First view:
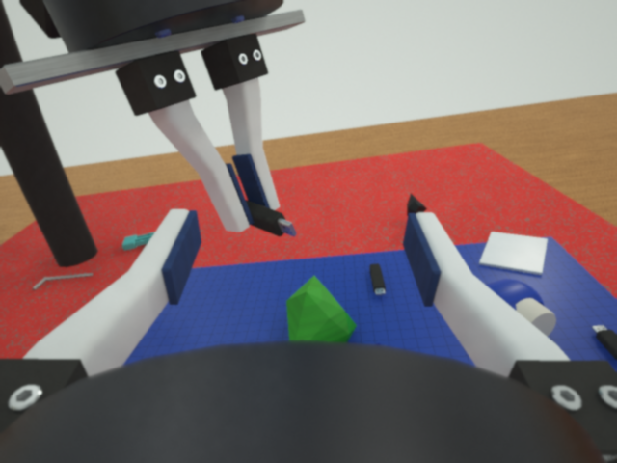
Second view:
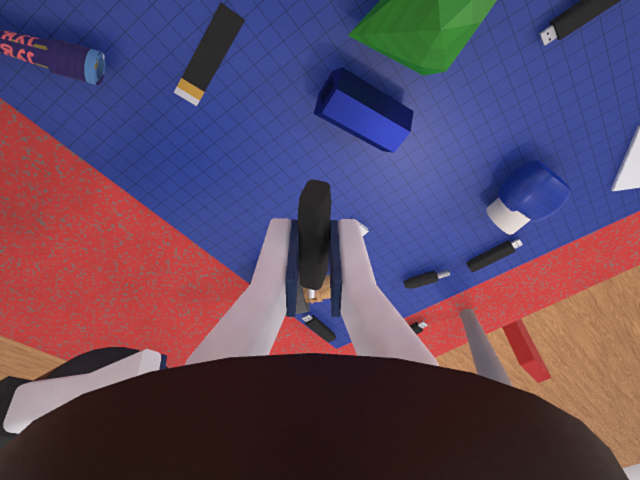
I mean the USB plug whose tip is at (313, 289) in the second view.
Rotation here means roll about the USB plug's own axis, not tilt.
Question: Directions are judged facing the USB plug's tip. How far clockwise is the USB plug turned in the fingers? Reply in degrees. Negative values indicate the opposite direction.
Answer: -17

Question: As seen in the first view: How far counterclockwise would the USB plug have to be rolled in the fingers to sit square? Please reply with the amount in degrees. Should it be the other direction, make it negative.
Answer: -17

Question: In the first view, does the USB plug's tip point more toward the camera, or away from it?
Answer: Toward

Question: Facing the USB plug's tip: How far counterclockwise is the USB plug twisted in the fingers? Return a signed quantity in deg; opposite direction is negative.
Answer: 17
